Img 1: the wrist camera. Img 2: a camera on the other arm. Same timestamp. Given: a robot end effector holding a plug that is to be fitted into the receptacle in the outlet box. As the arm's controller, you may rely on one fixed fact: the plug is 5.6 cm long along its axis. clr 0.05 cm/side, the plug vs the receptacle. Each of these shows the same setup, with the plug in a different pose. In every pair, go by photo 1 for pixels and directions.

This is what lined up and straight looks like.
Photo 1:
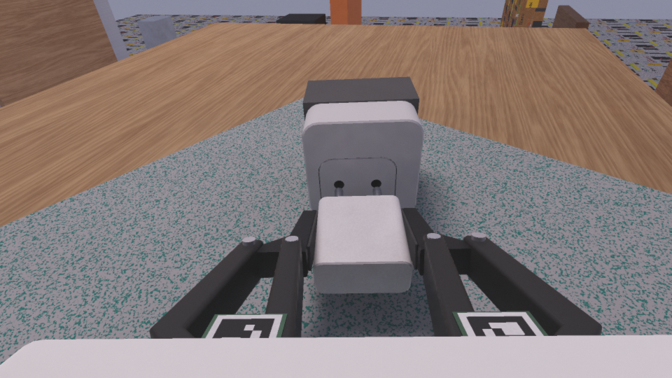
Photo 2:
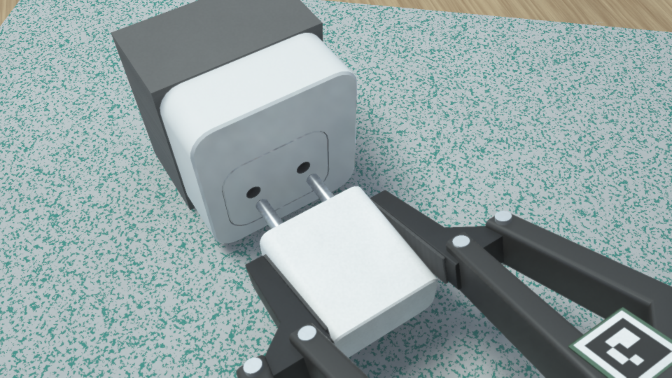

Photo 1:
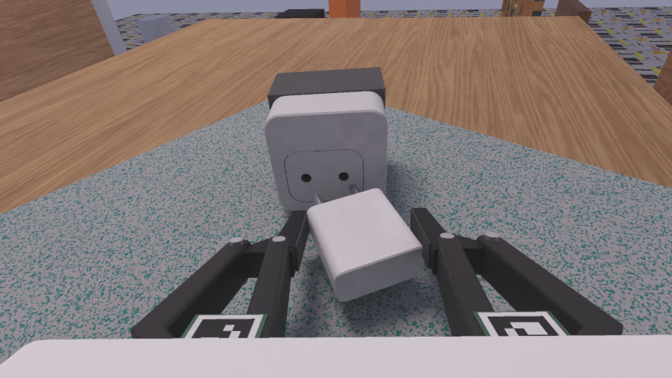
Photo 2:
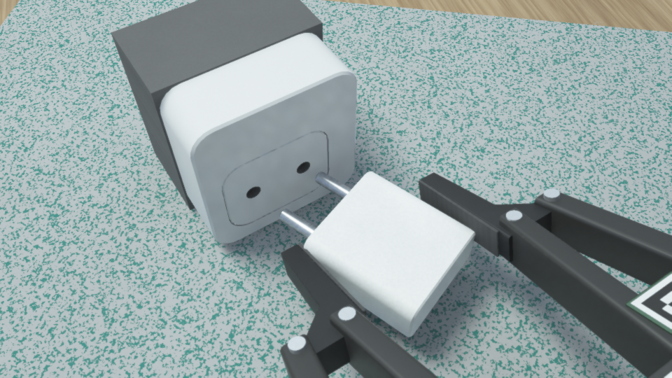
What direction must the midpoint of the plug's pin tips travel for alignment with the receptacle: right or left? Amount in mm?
left, 5.2 mm

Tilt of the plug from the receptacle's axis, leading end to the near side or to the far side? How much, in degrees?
far side, 2°

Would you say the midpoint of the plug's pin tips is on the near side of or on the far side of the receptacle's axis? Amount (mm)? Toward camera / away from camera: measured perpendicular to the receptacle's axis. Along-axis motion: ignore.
far side, 4.3 mm

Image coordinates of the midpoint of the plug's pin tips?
x=334, y=191

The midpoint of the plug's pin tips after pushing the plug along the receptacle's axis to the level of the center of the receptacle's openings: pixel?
x=334, y=184

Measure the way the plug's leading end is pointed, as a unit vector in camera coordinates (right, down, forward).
[-0.32, -0.56, 0.76]

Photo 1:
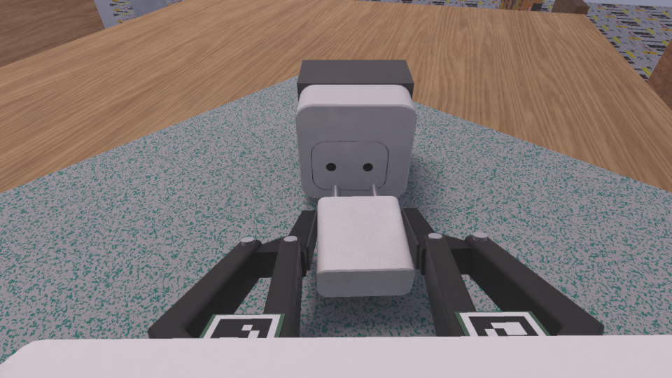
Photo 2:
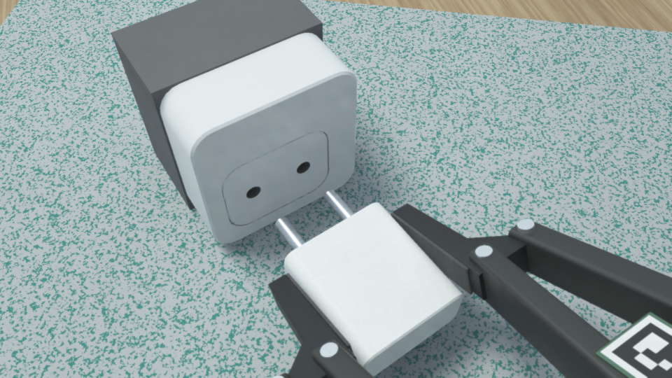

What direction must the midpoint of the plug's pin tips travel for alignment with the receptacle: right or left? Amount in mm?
left, 2.5 mm

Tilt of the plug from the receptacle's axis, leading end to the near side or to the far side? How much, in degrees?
near side, 2°

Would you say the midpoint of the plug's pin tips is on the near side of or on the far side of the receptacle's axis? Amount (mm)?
far side, 3.8 mm

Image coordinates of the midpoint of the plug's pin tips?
x=354, y=187

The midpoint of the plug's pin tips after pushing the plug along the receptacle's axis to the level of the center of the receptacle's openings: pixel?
x=354, y=173

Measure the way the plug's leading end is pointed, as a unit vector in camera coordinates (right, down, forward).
[-0.03, -0.66, 0.75]

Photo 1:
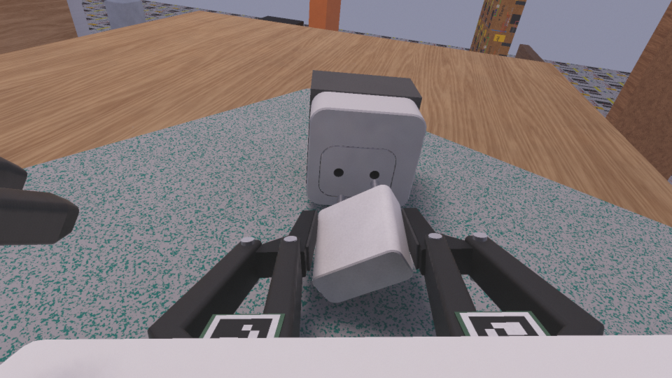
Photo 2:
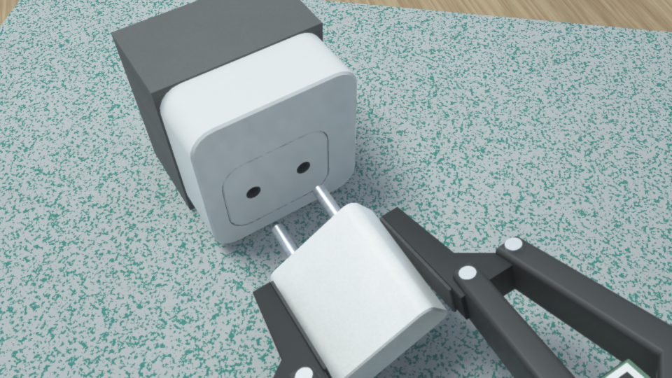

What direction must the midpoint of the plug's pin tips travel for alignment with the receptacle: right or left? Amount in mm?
right, 0.5 mm

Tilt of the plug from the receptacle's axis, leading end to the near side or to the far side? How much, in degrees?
near side, 1°

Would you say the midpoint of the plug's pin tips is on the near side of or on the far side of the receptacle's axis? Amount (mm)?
far side, 2.2 mm

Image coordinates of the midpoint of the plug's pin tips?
x=357, y=190

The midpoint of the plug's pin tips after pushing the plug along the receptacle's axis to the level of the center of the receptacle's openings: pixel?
x=356, y=177

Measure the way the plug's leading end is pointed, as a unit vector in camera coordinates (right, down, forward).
[0.02, -0.59, 0.80]

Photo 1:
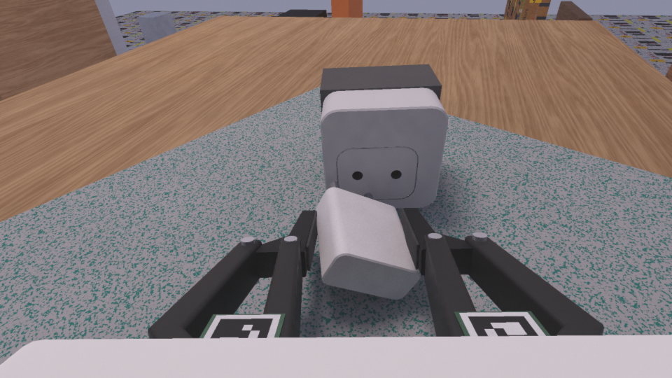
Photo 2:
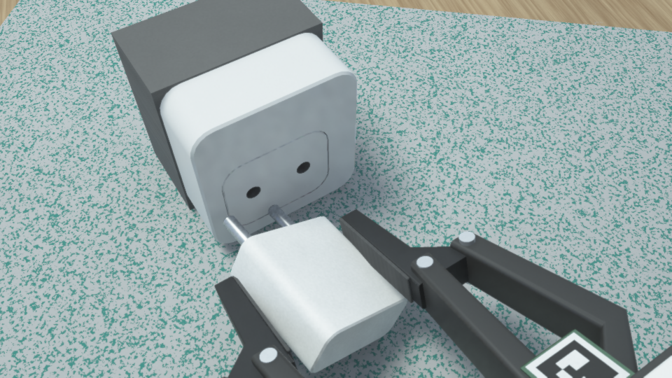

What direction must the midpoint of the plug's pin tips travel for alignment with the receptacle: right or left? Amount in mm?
right, 13.1 mm

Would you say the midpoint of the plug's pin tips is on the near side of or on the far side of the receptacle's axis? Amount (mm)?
far side, 6.2 mm

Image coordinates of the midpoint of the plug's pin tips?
x=351, y=190

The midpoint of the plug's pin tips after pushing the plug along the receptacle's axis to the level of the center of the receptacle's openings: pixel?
x=351, y=187

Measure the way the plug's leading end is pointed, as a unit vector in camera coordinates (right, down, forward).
[-0.11, -0.59, 0.80]
